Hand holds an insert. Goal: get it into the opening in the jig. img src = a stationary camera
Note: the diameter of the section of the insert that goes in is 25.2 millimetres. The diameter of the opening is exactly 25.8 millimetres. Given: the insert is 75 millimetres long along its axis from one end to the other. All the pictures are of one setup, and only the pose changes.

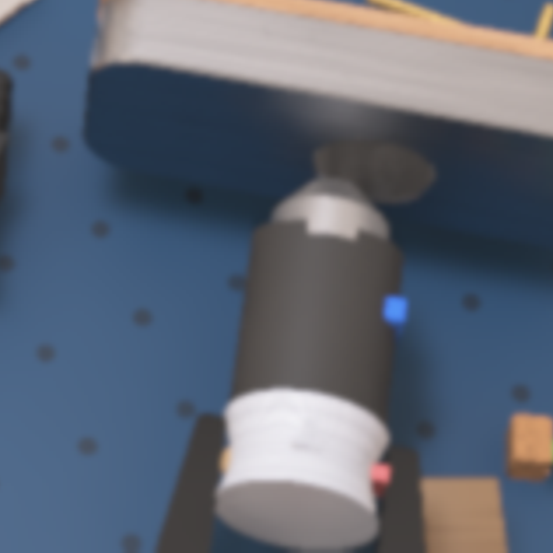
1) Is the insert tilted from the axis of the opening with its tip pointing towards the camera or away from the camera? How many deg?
0°
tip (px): (334, 190)
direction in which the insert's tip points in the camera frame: [0.19, -0.78, 0.60]
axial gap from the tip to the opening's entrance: 7.2 mm

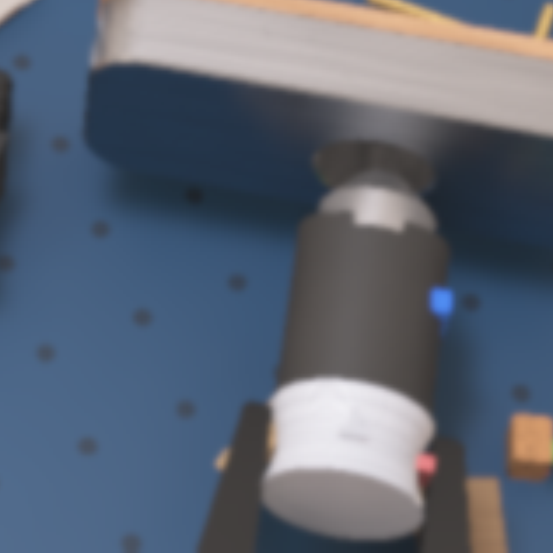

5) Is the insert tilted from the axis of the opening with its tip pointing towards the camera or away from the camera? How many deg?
0°
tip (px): (381, 183)
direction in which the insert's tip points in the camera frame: [0.20, -0.77, 0.60]
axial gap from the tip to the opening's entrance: 2.1 mm

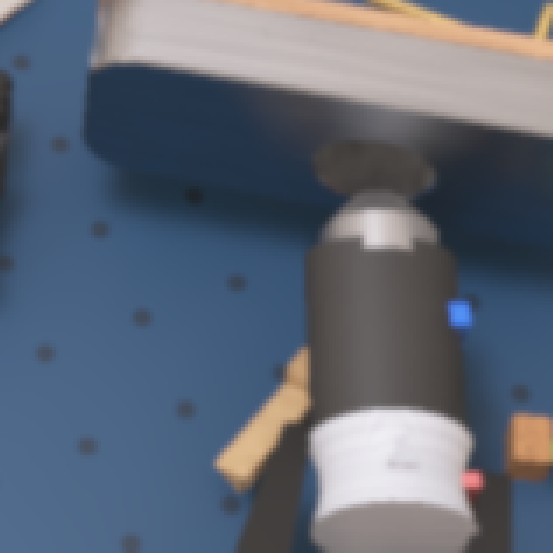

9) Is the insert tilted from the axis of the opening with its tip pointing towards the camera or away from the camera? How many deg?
towards, 1°
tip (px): (376, 202)
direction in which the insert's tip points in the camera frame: [0.04, -0.79, 0.61]
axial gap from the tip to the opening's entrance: 6.8 mm

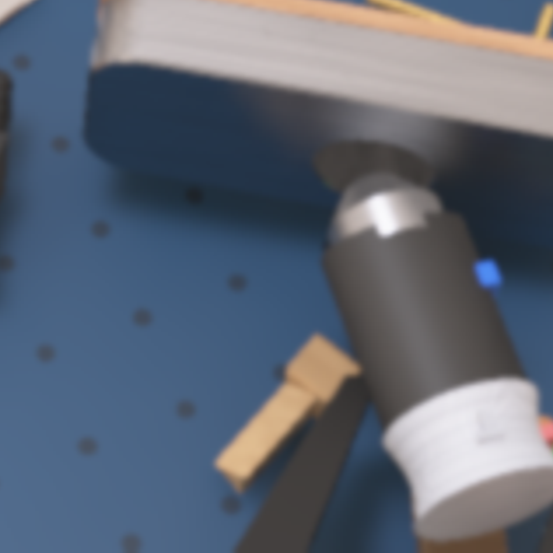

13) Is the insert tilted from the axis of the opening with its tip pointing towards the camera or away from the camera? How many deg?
towards, 3°
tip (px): (369, 185)
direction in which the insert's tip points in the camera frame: [-0.26, -0.77, 0.58]
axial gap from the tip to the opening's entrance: 2.6 mm

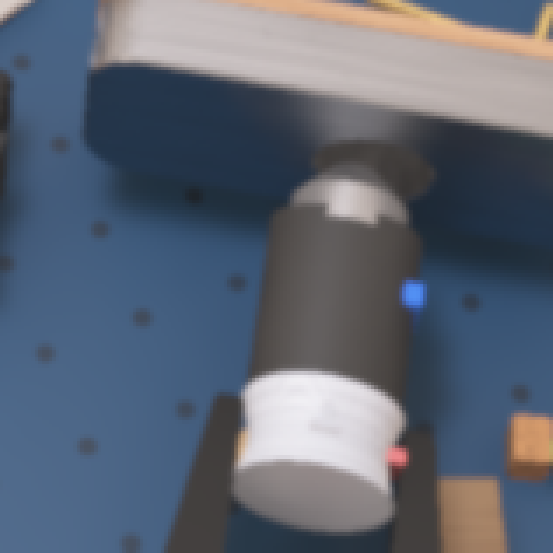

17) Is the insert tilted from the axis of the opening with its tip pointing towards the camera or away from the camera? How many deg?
0°
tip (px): (354, 175)
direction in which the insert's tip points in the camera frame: [0.20, -0.77, 0.60]
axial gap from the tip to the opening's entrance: 2.4 mm

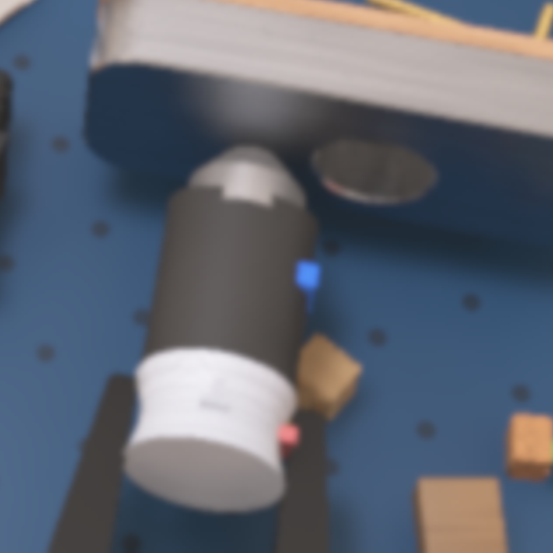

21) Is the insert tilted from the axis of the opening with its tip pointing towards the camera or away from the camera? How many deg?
away, 1°
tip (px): (252, 159)
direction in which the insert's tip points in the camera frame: [0.20, -0.76, 0.61]
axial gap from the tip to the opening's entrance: 2.2 mm

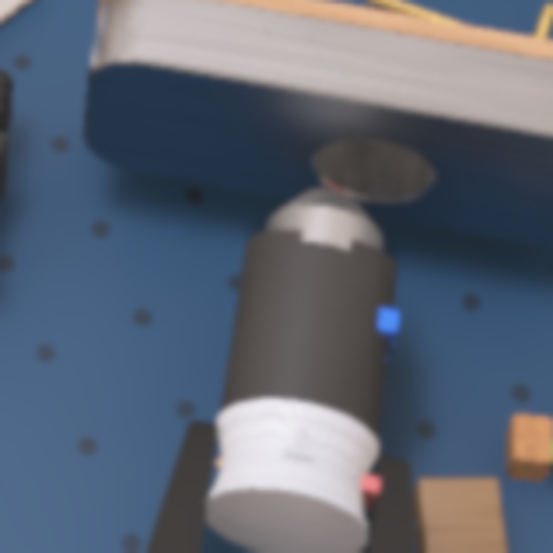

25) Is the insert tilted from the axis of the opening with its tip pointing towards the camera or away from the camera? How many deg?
0°
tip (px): (329, 200)
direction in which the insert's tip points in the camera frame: [0.20, -0.77, 0.60]
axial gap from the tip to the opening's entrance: 9.2 mm

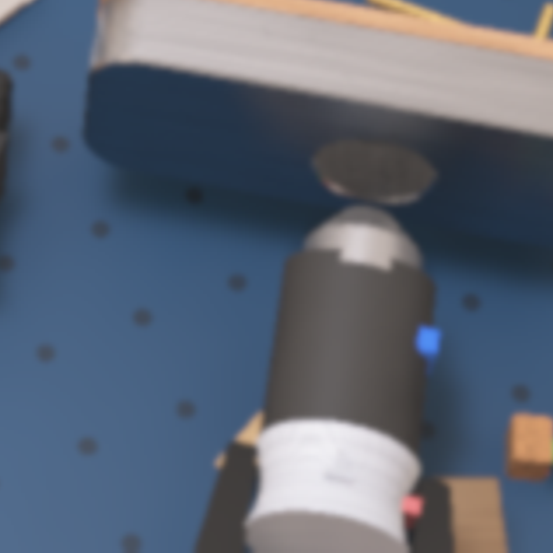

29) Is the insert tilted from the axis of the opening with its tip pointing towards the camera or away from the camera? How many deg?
0°
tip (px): (367, 219)
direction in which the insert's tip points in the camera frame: [0.20, -0.77, 0.60]
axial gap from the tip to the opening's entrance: 11.9 mm
